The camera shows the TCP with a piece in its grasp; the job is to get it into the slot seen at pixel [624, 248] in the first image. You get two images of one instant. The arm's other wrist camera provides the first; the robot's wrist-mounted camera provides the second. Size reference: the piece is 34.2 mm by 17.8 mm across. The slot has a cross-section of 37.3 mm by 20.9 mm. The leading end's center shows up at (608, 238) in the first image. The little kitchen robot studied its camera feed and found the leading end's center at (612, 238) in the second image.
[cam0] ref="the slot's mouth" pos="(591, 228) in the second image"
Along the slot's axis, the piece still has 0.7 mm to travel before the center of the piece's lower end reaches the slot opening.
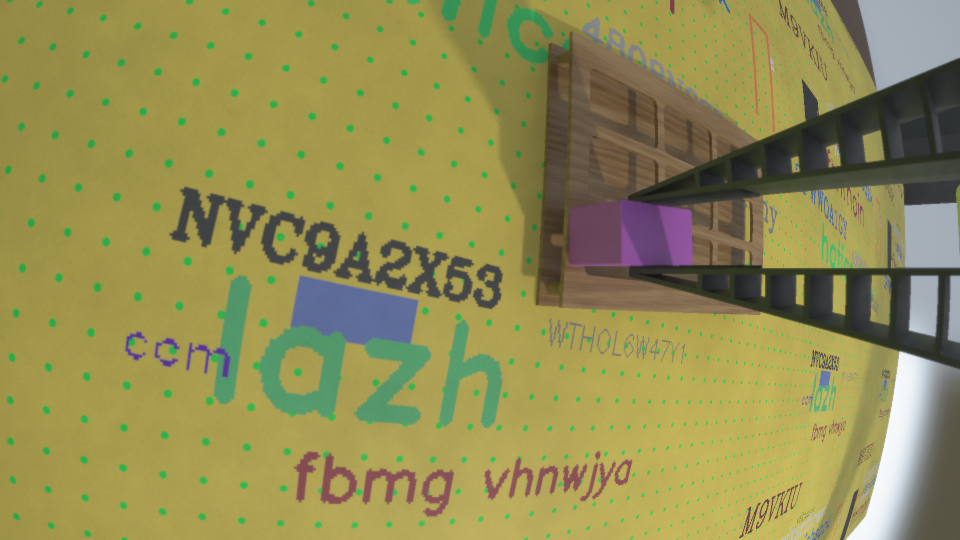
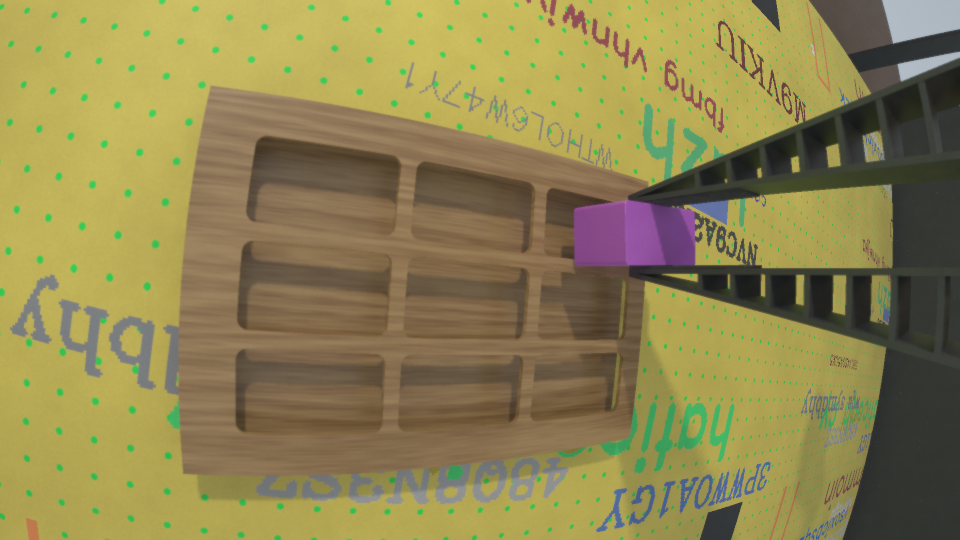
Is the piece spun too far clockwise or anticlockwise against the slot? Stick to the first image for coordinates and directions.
anticlockwise
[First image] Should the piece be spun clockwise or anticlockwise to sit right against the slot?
clockwise
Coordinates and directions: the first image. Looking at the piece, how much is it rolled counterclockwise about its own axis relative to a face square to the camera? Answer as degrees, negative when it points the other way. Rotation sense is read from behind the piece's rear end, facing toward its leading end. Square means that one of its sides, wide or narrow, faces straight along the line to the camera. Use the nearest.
-5
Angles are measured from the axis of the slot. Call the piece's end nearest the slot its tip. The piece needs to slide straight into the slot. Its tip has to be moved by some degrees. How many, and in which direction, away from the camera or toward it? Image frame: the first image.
2 degrees, toward the camera.
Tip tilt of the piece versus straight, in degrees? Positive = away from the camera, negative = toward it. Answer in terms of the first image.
+2°
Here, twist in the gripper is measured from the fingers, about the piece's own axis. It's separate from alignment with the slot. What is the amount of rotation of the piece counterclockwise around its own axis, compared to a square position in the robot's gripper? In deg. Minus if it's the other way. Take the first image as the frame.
0
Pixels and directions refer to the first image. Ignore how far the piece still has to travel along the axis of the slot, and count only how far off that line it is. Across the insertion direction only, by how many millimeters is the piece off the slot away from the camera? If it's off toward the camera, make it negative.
-8.4 mm
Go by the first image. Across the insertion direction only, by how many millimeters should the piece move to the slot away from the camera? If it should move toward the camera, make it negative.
+8.4 mm
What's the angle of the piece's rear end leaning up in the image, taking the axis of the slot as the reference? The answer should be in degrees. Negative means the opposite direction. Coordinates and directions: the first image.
0
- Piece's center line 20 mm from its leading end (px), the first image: (656, 235)
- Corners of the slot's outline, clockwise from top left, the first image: (587, 208), (657, 226), (655, 282), (583, 274)
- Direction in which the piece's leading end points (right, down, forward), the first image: [-0.50, 0.00, 0.87]
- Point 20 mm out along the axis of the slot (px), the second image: (637, 224)
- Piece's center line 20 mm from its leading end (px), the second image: (659, 235)
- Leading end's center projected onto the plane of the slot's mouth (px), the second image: (611, 239)
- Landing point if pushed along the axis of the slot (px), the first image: (607, 238)
